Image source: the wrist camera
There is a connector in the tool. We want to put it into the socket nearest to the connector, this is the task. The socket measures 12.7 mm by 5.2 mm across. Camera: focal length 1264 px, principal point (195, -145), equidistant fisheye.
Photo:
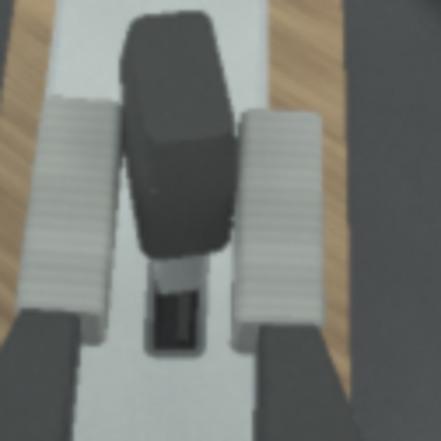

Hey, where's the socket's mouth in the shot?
(176, 299)

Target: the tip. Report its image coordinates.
(170, 244)

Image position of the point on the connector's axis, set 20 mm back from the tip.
(176, 147)

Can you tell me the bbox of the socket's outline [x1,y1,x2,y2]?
[151, 249, 201, 351]

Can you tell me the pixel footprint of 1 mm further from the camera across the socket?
8.0

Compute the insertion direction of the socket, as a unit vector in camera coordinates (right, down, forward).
[0.04, 0.64, 0.77]

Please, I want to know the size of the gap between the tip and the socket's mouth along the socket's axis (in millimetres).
11

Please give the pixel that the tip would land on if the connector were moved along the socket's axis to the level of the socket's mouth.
(176, 279)

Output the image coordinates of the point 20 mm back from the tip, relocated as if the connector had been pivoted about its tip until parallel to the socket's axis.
(158, 165)

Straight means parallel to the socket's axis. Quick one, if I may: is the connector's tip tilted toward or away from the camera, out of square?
Toward

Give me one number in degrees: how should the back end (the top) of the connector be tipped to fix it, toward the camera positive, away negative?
+5°

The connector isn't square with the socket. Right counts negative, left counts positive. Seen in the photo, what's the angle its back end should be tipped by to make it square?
6°

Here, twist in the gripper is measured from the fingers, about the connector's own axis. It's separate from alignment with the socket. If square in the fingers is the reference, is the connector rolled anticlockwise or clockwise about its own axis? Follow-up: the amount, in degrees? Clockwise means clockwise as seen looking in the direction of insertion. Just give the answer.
12° anticlockwise

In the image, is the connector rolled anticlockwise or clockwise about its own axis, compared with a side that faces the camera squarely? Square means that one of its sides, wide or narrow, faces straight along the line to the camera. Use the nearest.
Anticlockwise

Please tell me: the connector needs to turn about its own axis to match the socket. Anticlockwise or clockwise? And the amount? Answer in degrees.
12° clockwise

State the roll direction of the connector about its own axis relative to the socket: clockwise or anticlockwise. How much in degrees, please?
12° anticlockwise

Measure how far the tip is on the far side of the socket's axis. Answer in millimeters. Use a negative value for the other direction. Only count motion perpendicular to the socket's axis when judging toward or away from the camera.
+2

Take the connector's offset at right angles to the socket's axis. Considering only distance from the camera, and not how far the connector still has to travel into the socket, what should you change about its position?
Move it closer to the camera
